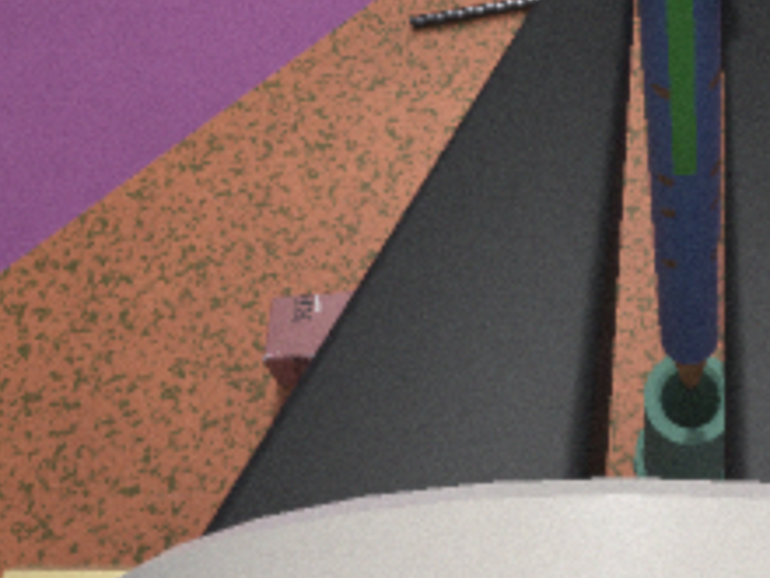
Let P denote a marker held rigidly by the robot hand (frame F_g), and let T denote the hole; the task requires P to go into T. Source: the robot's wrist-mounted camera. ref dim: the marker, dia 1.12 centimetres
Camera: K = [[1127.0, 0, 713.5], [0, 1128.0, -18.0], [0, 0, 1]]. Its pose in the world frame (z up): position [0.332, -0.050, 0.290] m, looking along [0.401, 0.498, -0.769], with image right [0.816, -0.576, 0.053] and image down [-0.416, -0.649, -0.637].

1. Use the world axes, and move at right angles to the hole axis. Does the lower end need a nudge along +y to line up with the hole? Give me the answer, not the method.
Yes
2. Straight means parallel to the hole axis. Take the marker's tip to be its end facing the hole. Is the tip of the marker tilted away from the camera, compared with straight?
No
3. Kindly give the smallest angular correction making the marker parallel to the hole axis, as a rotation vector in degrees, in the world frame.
[7, -1, 0]
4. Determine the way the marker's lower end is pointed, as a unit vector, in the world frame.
[-0.02, -0.11, -0.99]
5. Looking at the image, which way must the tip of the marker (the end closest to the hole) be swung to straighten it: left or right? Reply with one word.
left
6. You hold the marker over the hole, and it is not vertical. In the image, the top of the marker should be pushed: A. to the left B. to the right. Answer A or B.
B
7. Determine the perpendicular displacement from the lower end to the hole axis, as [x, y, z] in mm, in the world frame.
[0.9, 1.1, 0.0]
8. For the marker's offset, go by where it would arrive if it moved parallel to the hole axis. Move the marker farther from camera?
Yes
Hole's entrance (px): (690, 396)
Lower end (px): (691, 392)
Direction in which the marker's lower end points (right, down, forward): [0.00, 0.71, 0.70]
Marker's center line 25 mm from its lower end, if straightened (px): (696, 343)
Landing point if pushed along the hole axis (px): (690, 403)
